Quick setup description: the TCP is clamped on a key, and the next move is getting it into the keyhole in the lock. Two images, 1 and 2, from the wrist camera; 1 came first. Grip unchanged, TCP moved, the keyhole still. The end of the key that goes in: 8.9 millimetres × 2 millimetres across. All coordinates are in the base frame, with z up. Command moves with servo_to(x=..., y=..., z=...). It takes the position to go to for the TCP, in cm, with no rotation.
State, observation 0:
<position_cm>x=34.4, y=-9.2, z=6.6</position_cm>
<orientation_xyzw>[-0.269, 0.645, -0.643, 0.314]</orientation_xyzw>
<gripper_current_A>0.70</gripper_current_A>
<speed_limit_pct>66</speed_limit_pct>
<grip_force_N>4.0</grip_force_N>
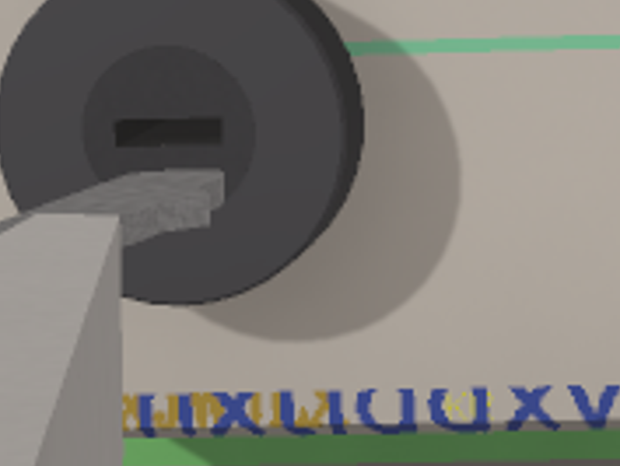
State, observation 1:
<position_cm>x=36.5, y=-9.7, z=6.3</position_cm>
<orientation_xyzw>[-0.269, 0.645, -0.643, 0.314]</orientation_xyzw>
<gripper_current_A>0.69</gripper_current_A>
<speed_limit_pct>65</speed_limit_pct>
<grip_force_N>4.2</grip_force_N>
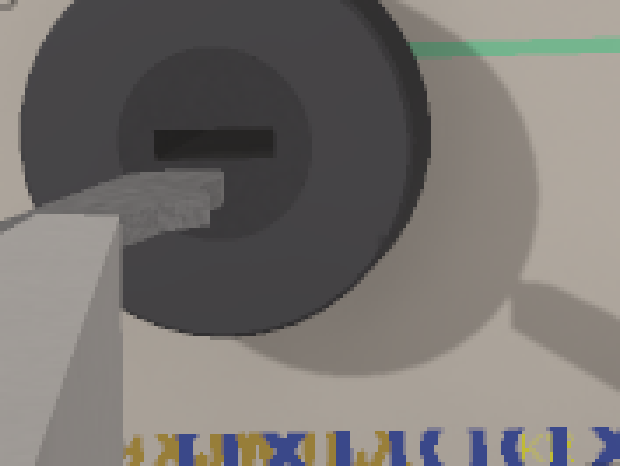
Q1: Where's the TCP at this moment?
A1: x=36.5, y=-9.7, z=6.3

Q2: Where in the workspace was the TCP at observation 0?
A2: x=34.4, y=-9.2, z=6.6
